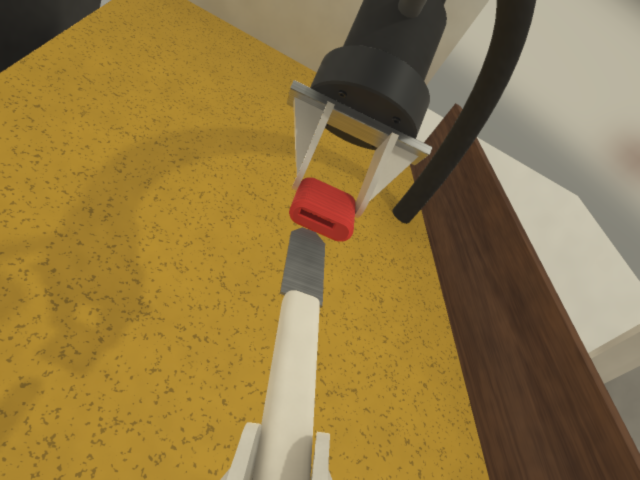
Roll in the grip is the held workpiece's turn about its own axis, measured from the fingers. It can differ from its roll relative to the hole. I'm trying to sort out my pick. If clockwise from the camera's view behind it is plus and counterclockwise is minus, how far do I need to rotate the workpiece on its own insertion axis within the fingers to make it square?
-18°
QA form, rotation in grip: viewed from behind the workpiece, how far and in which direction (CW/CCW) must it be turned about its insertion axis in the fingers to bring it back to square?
18° CCW
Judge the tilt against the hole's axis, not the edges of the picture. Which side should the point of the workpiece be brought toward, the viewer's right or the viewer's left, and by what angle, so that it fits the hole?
The viewer's right, 4°
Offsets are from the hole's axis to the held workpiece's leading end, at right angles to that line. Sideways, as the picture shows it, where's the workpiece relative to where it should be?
Too far left
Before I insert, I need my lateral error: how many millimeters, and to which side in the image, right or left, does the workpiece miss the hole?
3 mm, left
